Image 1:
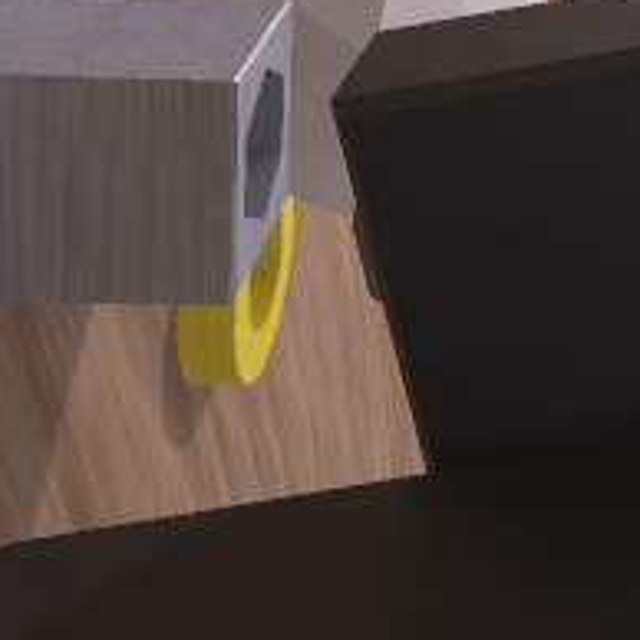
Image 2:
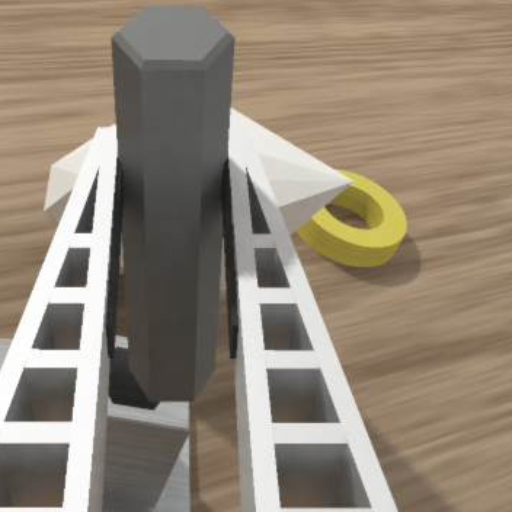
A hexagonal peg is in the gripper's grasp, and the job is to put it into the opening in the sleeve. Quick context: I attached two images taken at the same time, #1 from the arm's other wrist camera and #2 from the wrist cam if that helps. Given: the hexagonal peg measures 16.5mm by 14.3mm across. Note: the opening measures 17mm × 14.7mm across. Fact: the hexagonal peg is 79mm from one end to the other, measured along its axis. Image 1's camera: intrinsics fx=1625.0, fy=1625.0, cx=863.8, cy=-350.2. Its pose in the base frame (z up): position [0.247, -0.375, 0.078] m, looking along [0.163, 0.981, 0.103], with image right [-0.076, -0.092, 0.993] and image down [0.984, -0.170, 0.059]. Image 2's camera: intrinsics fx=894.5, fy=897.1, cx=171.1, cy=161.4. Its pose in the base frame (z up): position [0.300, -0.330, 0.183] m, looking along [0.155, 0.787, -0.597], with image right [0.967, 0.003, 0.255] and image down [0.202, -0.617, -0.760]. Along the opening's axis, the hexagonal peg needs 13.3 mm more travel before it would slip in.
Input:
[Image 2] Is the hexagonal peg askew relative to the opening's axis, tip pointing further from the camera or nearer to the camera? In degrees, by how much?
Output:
further, 9 deg
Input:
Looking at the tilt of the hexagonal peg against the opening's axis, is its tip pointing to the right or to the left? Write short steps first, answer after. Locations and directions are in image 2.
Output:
Tip at [172, 371]
50 mm back along its center line: [172, 186]
If it were straight, that would be at [252, 176]
The difference has a component of 69.9 px to the left
At about 6.38 px/mm, that's 69.9 / 6.38 = 11.0 mm
Its tail end leans asin(11.0 / 50) = 13° that way, so its tip points to the right
Answer: right
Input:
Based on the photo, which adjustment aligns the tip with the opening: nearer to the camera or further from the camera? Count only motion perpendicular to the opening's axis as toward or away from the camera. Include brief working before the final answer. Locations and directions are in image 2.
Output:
Image 2: tip at [172, 371], opening at [134, 377]
Image 1: tip at [378, 225], opening at [264, 143]
Let g be the gap along the axis, d the offset away from image 2's camera, and s the offset to the right in image 2
s ≈ 6.5 mm
In image 2 it looks 3.6 mm out along the axis: 0.64 g + 0.77 d - 0.02 s = 3.6
In image 1 it looks 11.9 mm out along the axis: 0.98 g + 0.22 d + 0.04 s = 11.9
Solving: g = 13.3 mm, d = -6.2 mm
Answer: further
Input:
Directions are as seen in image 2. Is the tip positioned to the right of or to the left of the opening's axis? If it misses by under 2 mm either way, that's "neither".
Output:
right
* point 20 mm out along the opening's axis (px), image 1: [460, 149]
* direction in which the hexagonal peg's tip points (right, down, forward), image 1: [-0.98, 0.18, 0.03]
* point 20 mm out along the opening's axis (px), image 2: [158, 314]
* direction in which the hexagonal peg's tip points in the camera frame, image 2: [0.00, 0.73, 0.68]
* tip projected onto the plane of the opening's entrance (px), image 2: [155, 412]
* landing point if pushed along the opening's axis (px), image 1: [243, 222]
